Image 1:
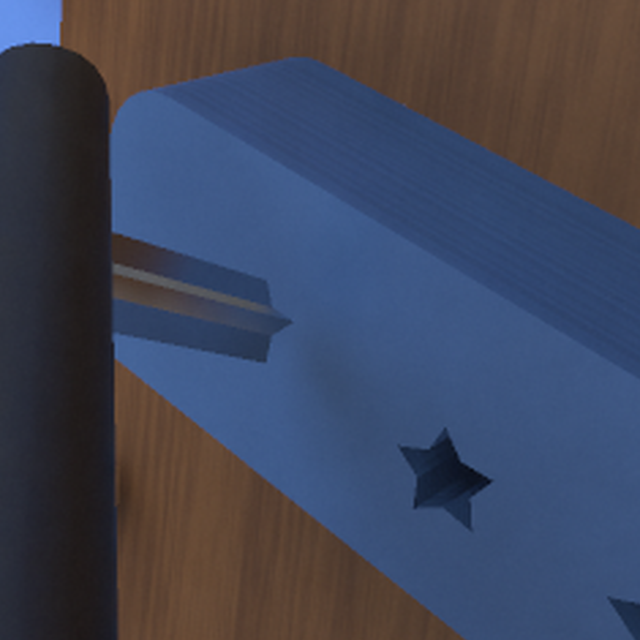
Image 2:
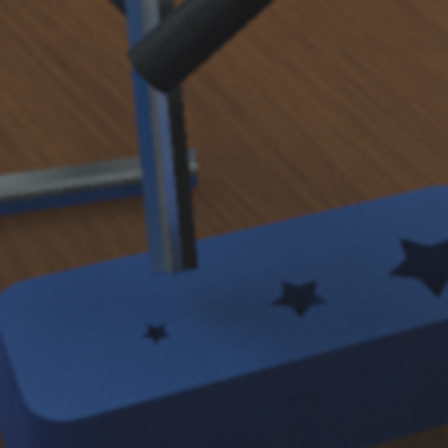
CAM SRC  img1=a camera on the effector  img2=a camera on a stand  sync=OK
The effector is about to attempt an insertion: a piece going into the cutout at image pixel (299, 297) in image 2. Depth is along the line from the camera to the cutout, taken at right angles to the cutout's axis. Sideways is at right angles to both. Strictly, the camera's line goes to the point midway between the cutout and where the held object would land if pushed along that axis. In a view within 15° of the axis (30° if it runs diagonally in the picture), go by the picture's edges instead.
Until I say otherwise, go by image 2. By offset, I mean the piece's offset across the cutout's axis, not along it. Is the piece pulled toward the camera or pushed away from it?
pulled

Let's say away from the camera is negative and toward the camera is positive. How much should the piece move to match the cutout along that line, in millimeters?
-1.1 mm

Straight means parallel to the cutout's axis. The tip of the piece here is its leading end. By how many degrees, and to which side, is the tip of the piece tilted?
8° to the right

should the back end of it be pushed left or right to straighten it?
right

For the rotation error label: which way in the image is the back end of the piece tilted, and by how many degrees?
Left, 8°

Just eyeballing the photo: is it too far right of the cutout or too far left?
It's too far left.

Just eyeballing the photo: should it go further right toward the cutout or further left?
It should go further right.

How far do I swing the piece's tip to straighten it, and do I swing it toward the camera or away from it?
25°, away from the camera

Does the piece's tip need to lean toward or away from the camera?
It needs to lean away from the camera.
